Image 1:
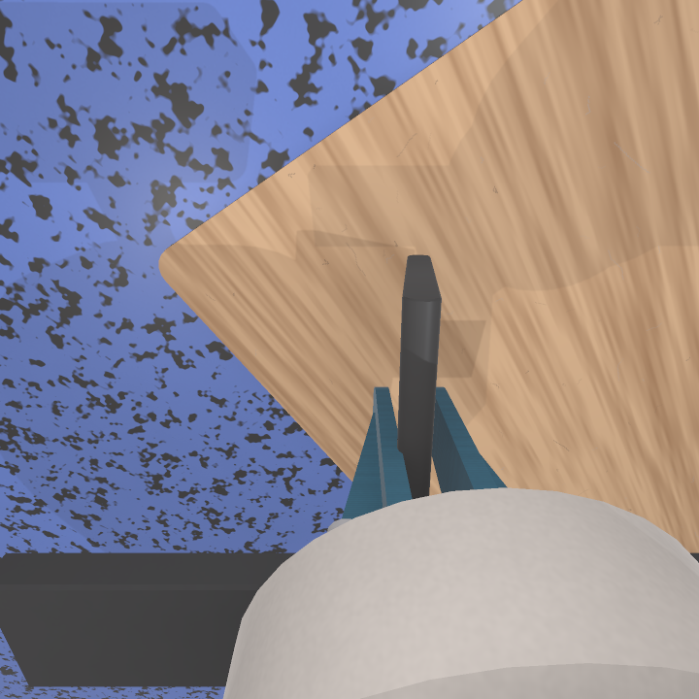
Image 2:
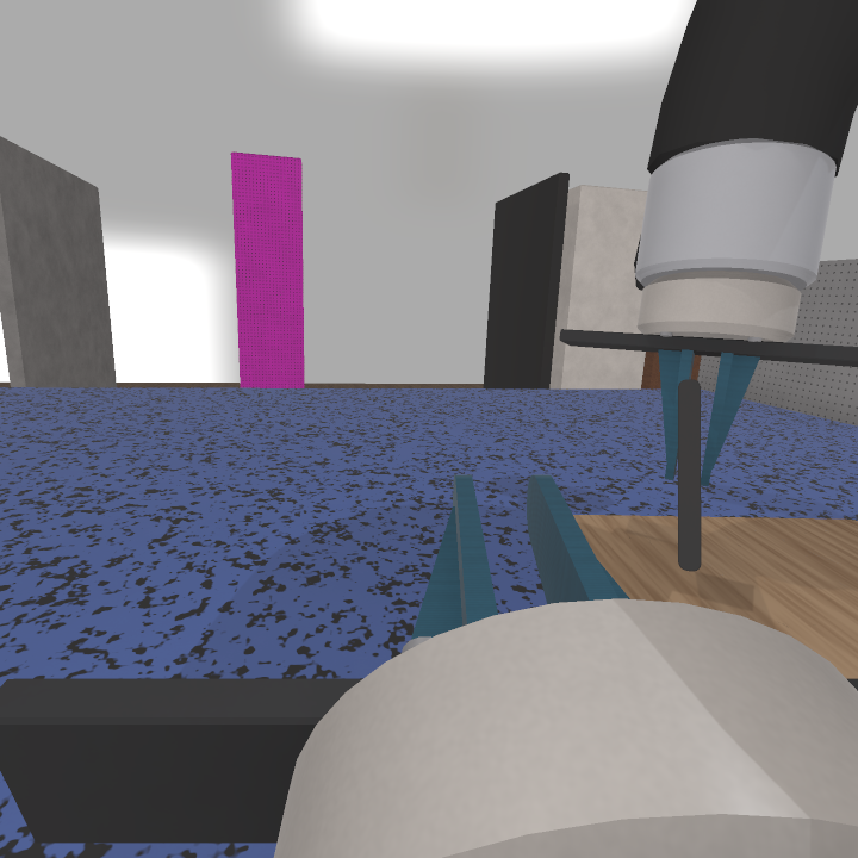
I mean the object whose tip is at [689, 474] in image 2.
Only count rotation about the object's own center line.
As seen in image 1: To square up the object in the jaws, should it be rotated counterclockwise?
Yes
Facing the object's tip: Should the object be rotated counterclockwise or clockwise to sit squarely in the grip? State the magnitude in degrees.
8° clockwise
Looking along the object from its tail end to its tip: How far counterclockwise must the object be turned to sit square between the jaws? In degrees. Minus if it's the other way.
8
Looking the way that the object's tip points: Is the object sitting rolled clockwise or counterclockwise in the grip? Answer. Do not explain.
Clockwise
